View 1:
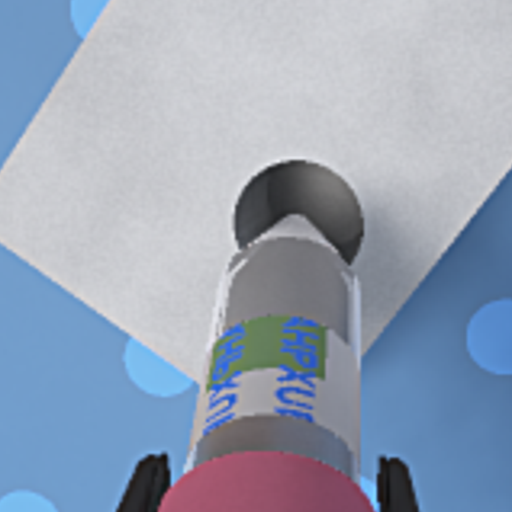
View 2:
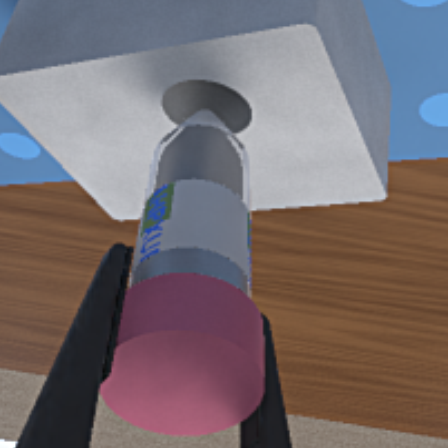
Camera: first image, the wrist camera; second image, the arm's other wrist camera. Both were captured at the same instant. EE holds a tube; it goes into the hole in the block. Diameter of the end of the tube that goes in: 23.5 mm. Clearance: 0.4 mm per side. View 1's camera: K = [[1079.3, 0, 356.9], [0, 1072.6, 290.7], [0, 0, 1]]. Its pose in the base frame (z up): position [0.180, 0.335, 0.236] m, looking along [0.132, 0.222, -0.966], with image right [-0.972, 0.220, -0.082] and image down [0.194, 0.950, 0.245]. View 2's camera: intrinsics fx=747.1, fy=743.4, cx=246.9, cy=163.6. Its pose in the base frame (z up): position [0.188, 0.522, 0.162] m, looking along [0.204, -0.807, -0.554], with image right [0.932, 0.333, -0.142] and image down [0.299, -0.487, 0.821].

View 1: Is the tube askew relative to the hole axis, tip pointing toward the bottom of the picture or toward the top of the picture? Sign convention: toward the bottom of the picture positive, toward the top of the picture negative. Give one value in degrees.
-21

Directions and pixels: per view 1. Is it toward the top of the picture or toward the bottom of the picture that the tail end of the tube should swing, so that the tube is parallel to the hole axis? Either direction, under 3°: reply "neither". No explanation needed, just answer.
up

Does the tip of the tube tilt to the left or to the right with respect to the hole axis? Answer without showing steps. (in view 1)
left

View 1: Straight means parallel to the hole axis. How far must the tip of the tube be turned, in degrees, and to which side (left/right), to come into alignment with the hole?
4 degrees, right

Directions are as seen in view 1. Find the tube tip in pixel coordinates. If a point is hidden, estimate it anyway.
[295, 228]

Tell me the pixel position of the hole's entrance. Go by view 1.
[298, 225]

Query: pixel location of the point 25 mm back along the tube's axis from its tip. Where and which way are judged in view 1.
[288, 309]

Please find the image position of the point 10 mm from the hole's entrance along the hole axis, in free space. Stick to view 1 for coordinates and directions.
[290, 235]

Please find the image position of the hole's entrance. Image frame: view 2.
[206, 109]

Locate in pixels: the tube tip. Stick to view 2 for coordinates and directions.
[205, 118]

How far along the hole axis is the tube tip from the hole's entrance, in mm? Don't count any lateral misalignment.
3.0 mm

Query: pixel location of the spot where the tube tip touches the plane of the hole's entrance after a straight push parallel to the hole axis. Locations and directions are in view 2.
[207, 110]

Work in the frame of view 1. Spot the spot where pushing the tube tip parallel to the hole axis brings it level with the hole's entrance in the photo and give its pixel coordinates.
[297, 225]
